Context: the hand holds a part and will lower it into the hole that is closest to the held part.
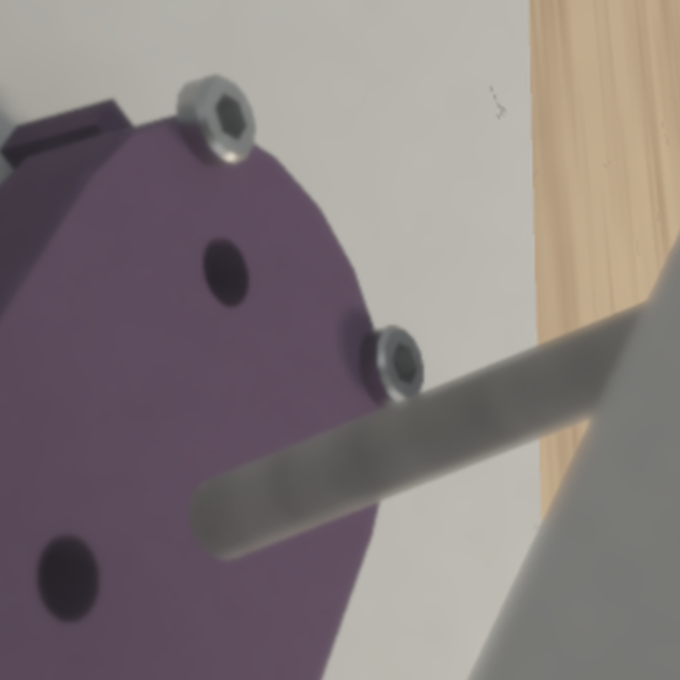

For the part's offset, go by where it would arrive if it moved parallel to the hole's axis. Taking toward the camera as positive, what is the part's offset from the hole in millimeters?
-1.0 mm

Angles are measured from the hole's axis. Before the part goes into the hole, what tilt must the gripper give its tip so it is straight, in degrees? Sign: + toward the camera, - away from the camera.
+9°

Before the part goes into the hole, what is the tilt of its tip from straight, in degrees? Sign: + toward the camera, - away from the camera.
-9°

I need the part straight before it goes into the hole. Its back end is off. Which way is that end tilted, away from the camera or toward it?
Toward the camera.

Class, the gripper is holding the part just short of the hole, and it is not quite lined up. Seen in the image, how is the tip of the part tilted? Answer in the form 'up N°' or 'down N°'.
down 7°

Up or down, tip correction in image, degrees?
Up 7°

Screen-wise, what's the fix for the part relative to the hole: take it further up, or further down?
Take it further down on the screen.

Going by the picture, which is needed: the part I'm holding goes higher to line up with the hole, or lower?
lower
